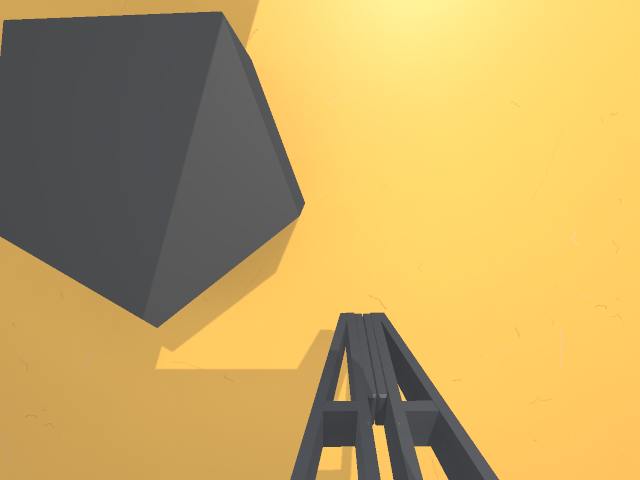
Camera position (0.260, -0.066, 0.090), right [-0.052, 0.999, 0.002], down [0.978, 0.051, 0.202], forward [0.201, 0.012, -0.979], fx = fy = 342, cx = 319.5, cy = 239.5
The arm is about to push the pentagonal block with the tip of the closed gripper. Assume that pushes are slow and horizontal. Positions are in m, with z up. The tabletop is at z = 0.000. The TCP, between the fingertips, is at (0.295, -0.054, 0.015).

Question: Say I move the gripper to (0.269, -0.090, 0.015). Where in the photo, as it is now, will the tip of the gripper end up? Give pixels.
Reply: (209, 206)

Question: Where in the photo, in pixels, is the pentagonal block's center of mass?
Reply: (165, 169)

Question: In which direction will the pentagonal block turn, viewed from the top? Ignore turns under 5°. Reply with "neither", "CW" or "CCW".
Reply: neither
